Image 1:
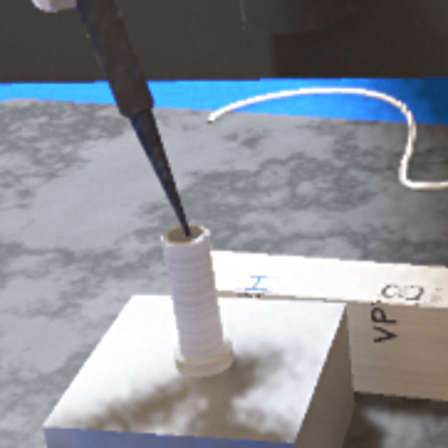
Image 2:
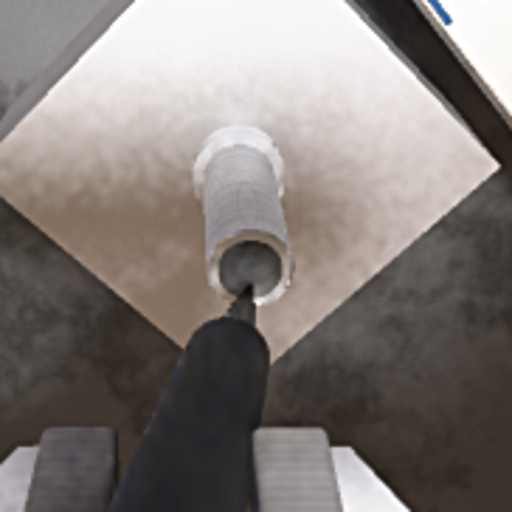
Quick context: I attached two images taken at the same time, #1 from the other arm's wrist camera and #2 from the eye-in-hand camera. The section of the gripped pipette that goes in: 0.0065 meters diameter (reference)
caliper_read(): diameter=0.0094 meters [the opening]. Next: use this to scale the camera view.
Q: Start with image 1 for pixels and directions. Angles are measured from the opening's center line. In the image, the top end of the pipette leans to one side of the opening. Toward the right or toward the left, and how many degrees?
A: Toward the left, 13°
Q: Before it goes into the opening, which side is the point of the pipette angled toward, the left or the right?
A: It's angled toward the right.
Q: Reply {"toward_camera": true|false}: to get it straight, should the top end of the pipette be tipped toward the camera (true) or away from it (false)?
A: {"toward_camera": true}
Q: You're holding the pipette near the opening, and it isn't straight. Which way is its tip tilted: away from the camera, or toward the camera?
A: toward
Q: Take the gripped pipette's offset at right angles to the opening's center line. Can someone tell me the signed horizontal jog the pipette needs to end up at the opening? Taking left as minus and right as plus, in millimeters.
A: -1.0 mm
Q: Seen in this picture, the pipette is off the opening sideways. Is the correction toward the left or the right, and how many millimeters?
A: Toward the left, 1.0 mm
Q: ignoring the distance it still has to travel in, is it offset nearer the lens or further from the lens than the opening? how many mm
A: nearer the lens, 2.5 mm
